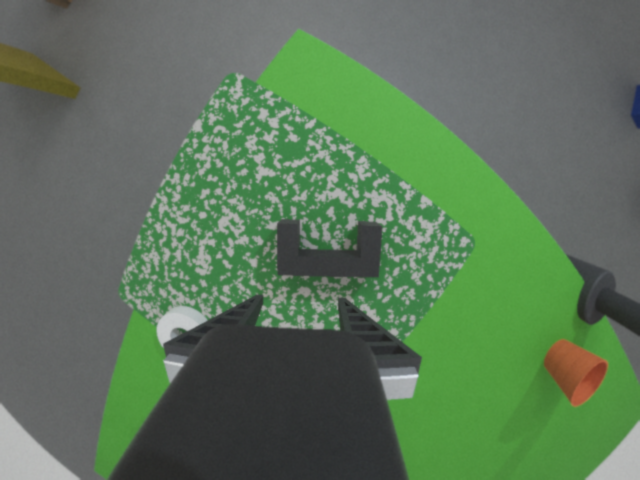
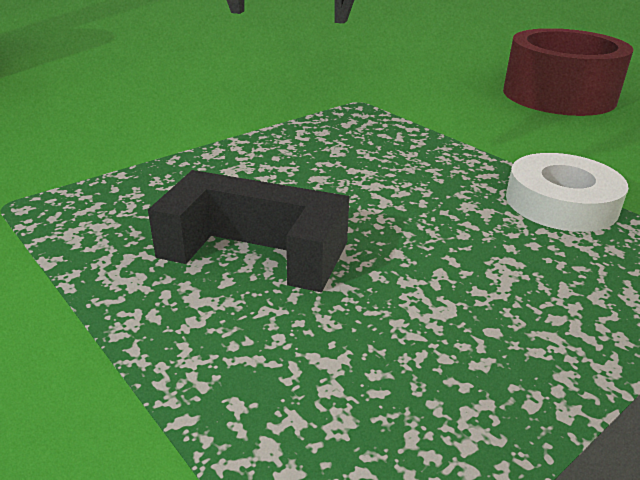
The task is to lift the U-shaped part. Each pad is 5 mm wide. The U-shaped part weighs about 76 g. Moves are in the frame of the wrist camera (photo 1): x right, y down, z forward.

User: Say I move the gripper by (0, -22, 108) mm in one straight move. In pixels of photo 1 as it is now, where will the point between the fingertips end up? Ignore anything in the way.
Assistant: (308, 254)

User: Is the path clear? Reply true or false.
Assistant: false

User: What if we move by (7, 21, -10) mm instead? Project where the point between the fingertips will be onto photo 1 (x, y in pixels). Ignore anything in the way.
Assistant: (311, 340)

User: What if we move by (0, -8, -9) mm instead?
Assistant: (299, 289)
